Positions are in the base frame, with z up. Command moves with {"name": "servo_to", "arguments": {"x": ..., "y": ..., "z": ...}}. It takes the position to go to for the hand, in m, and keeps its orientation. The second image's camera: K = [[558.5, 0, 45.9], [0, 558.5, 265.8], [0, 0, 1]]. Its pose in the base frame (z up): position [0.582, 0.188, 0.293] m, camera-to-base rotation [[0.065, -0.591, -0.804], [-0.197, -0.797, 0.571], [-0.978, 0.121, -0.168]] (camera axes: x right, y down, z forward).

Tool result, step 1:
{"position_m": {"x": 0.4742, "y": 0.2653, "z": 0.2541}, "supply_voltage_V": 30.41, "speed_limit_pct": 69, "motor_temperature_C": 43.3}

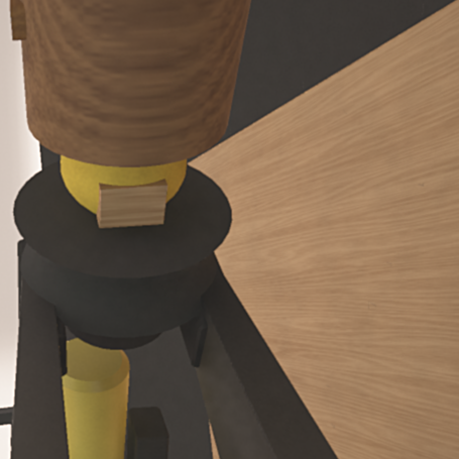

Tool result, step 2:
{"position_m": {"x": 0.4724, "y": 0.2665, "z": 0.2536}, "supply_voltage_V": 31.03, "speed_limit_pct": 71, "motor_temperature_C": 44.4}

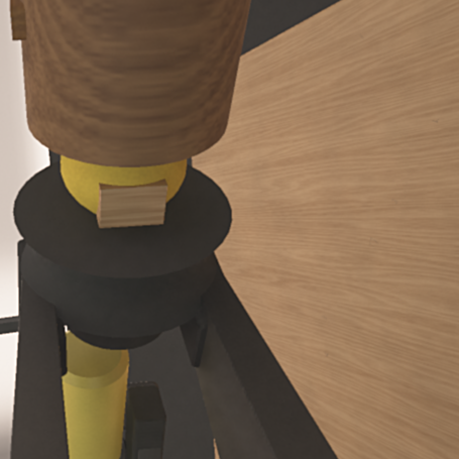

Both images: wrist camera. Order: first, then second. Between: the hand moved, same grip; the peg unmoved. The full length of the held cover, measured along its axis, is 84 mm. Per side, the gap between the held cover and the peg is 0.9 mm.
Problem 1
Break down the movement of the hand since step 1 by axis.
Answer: {"x": -0.0018, "y": 0.0012, "z": -0.0005}
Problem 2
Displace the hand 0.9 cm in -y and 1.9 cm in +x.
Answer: {"name": "servo_to", "arguments": {"x": 0.4914, "y": 0.2575, "z": 0.2536}}
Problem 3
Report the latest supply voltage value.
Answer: 31.03 V
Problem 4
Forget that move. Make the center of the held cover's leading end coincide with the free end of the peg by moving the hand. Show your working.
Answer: Now at {"x": 0.4724, "y": 0.2665, "z": 0.2536}
Move by {"x": -0.0158, "y": -0.0025, "z": 0.0052}
x: 0.4724 - 0.0158 = 0.4566
y: 0.2665 - 0.0025 = 0.2640
z: 0.2536 + 0.0052 = 0.2588
Answer: {"name": "servo_to", "arguments": {"x": 0.4566, "y": 0.2640, "z": 0.2588}}
